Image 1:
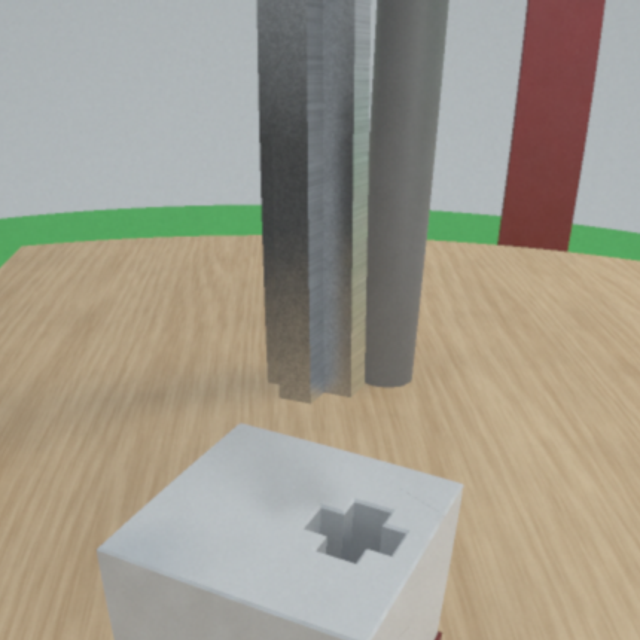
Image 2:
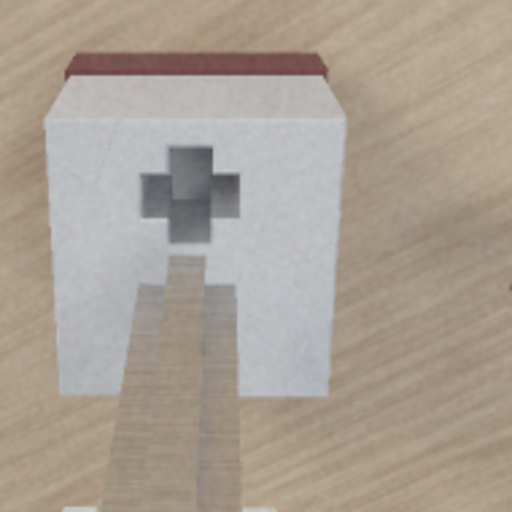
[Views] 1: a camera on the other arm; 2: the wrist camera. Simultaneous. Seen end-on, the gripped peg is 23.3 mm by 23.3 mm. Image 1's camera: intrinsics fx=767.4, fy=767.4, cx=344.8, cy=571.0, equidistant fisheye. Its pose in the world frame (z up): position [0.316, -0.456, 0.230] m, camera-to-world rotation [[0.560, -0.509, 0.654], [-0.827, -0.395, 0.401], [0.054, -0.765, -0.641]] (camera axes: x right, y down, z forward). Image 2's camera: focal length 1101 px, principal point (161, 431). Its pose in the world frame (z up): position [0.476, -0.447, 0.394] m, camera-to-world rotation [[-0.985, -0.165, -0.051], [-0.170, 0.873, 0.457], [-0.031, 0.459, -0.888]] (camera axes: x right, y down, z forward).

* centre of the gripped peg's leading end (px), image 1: (315, 383)
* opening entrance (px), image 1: (355, 529)
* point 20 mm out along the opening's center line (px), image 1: (359, 468)
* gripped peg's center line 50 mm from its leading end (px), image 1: (314, 190)
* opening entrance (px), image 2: (190, 197)
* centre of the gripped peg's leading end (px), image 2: (187, 300)
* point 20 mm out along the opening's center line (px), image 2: (189, 218)
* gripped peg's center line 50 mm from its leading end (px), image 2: (180, 401)
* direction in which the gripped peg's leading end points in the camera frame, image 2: [0.05, -0.51, 0.86]
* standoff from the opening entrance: 42 mm
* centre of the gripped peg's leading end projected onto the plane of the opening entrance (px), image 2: (188, 247)
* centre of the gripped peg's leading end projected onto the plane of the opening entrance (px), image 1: (311, 514)

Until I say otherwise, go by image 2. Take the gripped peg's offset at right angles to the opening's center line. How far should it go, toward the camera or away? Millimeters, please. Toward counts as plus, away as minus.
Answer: +14 mm

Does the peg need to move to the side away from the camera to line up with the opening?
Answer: No

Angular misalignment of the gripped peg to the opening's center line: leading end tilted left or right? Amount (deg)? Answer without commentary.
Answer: right, 1°

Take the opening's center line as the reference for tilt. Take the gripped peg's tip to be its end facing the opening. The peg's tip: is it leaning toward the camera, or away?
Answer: toward

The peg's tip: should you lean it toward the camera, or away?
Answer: away

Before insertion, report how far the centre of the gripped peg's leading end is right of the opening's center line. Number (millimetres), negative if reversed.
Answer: 0

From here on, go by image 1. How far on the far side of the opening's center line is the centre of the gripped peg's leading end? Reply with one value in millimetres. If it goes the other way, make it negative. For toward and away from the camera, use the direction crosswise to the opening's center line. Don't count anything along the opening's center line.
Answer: 6

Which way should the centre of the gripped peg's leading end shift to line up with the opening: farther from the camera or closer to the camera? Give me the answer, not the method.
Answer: closer

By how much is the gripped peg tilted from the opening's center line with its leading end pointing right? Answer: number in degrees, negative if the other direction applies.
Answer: 3

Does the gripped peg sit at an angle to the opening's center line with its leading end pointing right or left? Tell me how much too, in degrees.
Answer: right, 3°
